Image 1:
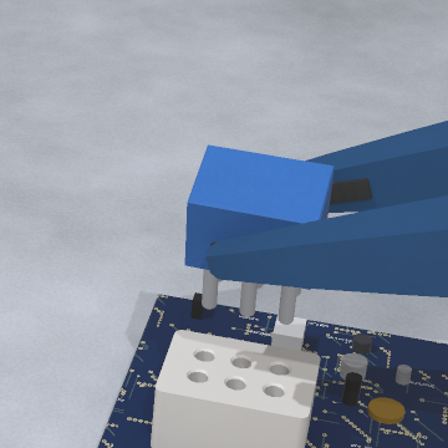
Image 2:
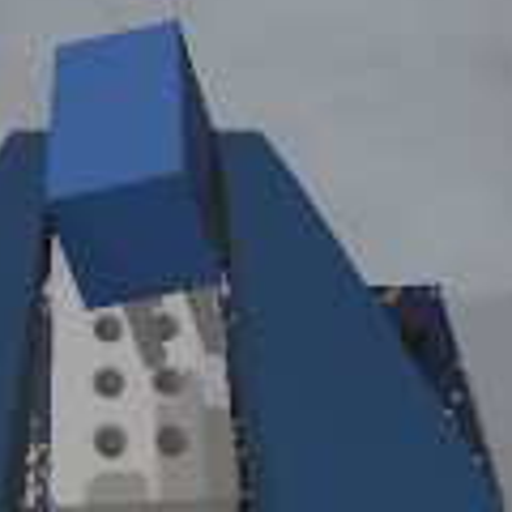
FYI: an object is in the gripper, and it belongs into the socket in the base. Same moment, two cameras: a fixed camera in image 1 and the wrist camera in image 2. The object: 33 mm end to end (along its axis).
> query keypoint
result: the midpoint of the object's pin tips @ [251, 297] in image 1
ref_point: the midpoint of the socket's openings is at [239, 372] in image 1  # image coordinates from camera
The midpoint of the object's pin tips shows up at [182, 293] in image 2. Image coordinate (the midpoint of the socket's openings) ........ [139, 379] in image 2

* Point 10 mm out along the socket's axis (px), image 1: [244, 333]
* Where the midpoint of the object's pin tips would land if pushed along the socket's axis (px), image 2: [181, 378]
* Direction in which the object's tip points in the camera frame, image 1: [0.08, 0.68, 0.73]

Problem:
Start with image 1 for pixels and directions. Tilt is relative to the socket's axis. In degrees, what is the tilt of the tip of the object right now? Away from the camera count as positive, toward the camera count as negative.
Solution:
+15.5°

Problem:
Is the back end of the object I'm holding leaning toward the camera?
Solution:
Yes.

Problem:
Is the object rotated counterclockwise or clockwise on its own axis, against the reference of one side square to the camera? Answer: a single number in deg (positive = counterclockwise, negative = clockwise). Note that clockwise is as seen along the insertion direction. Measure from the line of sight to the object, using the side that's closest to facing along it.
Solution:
-8.4

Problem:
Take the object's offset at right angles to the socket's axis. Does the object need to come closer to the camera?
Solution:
Yes.

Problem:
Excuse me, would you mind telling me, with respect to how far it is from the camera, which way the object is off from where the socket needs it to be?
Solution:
Too far from the camera

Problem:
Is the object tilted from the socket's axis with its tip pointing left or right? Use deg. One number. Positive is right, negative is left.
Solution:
1.5

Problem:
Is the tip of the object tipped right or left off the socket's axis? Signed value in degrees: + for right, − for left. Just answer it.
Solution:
1.5

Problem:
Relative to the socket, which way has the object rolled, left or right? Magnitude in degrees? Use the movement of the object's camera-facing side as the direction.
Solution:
Left, 2.3 degrees

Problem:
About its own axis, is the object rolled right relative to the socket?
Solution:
No
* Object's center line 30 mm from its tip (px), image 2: [121, 120]
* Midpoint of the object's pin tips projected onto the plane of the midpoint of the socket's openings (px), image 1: [243, 357]
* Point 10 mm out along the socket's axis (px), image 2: [139, 325]
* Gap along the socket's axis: 15.4 mm
